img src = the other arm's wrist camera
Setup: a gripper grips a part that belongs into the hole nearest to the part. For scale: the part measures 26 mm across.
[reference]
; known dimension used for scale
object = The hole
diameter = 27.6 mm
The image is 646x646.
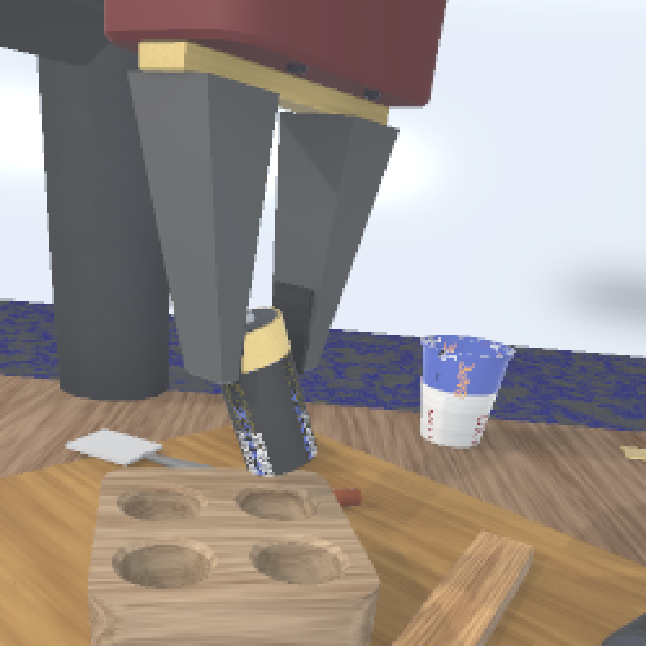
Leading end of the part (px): (281, 457)
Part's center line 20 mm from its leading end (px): (266, 407)
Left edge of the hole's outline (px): (240, 498)
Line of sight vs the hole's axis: 65.1 degrees
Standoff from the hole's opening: 16.0 mm
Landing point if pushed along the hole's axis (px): (278, 498)
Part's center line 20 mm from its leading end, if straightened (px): (286, 403)
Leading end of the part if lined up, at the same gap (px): (281, 460)
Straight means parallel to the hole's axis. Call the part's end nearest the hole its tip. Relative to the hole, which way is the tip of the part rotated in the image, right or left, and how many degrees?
Right, 18.8 degrees
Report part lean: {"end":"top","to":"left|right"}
{"end":"top","to":"left"}
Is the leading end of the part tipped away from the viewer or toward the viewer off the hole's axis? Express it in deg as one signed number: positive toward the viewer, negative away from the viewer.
-7.2
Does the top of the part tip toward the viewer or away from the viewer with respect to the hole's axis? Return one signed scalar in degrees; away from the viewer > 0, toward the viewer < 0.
-7.2
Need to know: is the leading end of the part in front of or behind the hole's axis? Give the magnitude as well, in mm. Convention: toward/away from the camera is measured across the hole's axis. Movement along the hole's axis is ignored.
Can't tell exactly from this view: somewhere between 1.0 mm behind and 11.0 mm behind. A closer look or another angle would help.
